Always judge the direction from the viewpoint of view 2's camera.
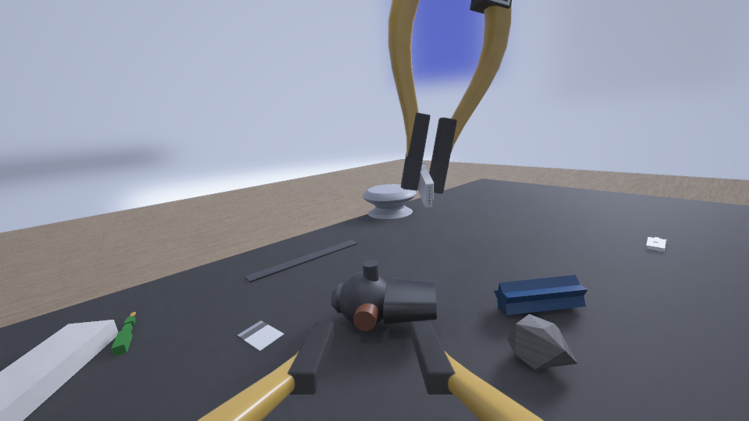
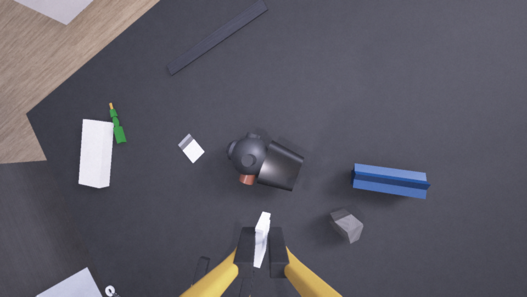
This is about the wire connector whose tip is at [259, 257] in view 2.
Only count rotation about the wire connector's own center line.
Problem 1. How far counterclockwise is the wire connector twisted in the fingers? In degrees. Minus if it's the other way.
-15
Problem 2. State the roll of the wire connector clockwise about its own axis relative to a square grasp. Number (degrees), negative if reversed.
+15
